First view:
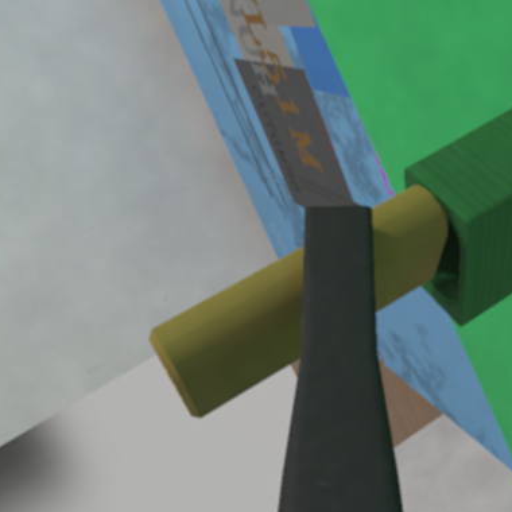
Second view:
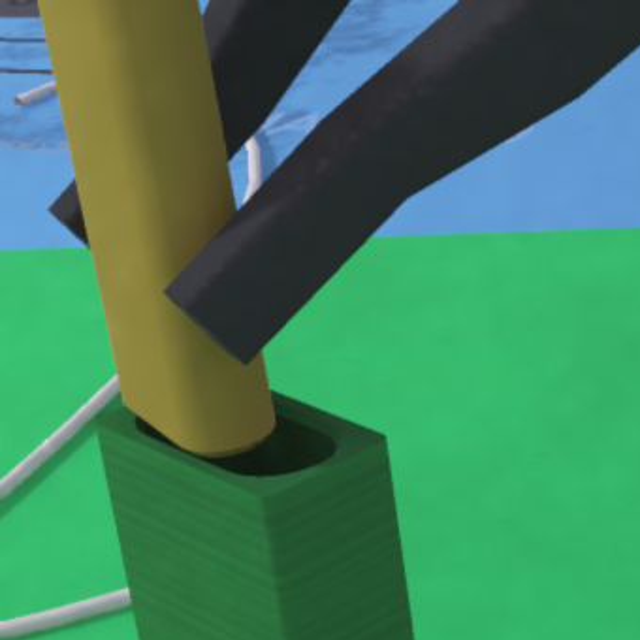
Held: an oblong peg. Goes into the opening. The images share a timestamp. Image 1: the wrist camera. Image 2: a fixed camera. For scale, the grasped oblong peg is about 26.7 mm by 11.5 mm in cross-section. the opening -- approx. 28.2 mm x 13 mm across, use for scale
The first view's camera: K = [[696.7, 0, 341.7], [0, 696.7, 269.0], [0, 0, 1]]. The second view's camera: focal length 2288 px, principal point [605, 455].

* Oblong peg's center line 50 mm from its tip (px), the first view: [195, 365]
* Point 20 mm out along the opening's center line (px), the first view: [351, 303]
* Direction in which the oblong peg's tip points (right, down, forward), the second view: [0.10, 0.90, 0.43]

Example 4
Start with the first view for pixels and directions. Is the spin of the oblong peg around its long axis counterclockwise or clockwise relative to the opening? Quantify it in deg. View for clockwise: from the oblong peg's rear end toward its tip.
Clockwise, 12°

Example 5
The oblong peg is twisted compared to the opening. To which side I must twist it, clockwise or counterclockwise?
Counterclockwise
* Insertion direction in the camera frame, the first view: [0.83, -0.49, 0.27]
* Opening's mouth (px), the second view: [237, 429]
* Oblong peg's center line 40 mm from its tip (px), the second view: [134, 90]
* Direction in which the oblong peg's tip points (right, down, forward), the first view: [0.83, -0.47, 0.29]
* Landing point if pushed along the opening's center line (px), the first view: [429, 231]
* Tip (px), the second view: [199, 419]

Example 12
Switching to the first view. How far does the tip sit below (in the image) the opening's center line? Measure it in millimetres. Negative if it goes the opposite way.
-4

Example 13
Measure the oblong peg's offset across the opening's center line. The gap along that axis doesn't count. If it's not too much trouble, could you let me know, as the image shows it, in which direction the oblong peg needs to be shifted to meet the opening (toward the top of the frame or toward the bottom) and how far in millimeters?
Toward the bottom of the frame, 4 mm
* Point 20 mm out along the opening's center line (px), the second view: [210, 269]
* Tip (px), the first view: [426, 232]

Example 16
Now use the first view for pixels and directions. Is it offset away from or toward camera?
Toward
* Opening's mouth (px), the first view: [434, 252]
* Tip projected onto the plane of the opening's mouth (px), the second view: [200, 423]

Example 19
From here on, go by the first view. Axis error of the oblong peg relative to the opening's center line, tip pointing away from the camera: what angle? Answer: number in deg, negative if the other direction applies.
1

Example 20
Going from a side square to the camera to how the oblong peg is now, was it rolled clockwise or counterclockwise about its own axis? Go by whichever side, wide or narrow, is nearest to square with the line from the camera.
Counterclockwise

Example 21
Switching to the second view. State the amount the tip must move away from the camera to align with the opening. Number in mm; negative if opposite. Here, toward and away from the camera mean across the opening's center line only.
-3

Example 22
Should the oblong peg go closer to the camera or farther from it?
Closer
